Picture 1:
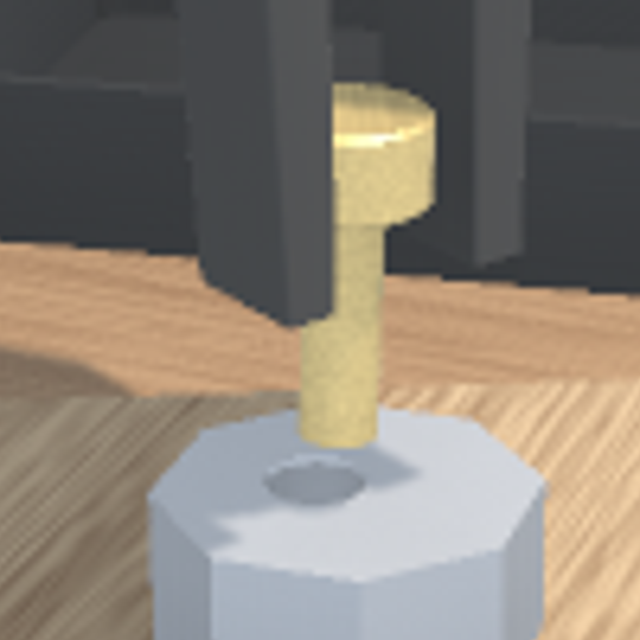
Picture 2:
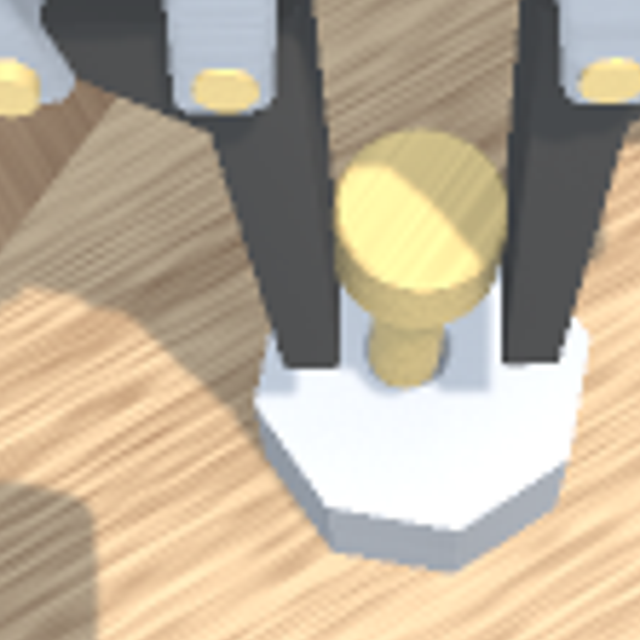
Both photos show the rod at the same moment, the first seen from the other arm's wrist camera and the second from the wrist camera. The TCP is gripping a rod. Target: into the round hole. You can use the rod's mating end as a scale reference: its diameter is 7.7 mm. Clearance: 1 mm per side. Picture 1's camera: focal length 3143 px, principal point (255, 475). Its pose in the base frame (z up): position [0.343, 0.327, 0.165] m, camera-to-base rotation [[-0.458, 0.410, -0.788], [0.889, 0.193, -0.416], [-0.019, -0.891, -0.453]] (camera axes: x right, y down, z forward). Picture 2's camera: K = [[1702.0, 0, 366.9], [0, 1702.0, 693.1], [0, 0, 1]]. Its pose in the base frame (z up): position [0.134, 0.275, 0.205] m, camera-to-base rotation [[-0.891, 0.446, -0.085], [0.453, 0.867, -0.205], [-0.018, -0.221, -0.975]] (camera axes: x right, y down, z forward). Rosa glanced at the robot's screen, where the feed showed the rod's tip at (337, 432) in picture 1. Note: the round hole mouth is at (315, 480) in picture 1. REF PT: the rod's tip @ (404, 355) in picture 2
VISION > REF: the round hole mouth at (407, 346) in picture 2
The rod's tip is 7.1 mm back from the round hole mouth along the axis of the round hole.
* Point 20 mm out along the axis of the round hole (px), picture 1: (313, 295)
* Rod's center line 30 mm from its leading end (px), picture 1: (347, 138)
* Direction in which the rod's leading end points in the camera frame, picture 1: [-0.02, 0.90, 0.43]
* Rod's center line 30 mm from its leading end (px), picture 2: (420, 221)
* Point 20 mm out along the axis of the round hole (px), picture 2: (408, 265)
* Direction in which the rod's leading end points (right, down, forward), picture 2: [-0.03, 0.22, 0.97]
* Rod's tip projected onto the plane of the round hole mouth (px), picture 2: (404, 381)
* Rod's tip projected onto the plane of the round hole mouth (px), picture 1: (338, 497)

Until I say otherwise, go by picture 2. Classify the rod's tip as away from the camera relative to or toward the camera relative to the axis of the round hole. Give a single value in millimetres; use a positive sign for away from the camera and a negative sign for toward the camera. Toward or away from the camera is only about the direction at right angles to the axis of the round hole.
-4.3

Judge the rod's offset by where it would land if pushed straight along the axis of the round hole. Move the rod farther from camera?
Yes

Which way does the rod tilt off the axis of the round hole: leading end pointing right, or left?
Left

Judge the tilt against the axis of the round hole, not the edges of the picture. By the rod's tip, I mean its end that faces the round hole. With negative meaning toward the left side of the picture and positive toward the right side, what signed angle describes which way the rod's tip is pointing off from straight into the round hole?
-3°

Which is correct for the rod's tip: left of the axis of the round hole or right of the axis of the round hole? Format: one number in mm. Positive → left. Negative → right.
0.4

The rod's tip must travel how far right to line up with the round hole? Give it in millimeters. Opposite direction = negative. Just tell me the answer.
0.4

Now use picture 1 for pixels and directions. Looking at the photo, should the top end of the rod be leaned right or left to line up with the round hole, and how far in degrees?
Left, 2°

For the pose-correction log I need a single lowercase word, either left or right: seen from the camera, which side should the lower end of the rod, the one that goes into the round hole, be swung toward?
right

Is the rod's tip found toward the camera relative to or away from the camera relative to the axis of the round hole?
Toward

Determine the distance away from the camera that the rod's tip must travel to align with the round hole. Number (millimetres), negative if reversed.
3.7
